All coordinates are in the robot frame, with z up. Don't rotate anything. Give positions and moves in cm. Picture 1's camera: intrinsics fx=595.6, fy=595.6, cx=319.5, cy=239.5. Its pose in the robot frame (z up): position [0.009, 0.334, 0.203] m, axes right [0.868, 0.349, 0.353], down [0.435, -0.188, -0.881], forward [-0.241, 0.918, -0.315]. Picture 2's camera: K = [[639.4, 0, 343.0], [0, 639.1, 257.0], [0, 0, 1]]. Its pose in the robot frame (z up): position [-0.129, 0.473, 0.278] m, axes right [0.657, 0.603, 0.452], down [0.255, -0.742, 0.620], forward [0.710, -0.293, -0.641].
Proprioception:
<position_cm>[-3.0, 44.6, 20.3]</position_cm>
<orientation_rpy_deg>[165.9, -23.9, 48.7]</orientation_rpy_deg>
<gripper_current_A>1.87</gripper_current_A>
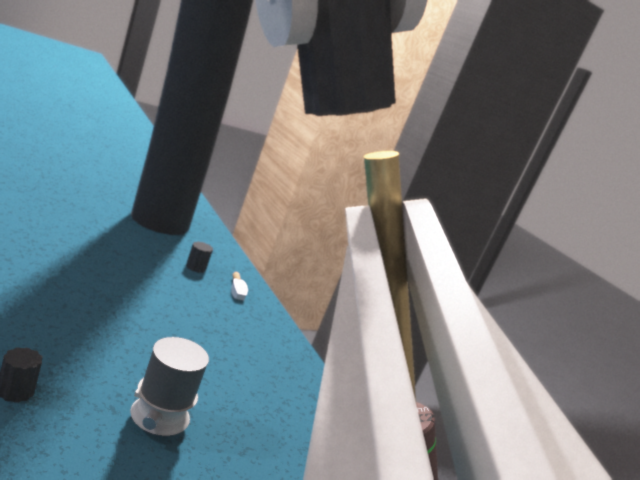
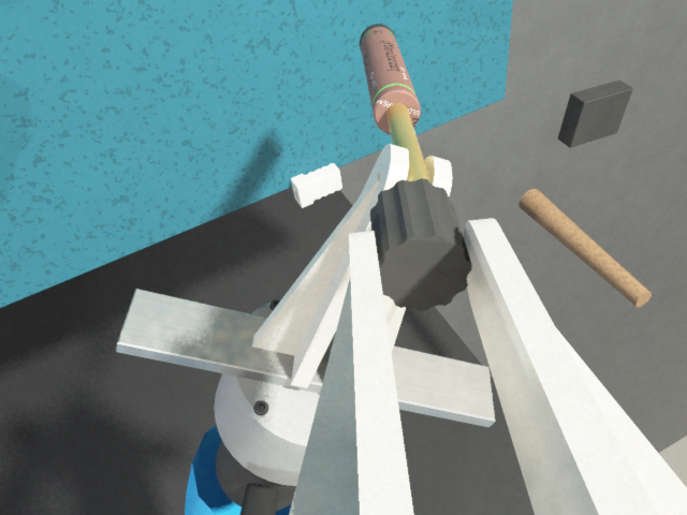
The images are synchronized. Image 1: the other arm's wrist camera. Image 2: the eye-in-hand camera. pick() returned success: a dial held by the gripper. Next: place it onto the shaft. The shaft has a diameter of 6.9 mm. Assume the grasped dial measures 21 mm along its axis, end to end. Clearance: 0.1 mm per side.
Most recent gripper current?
1.87 A
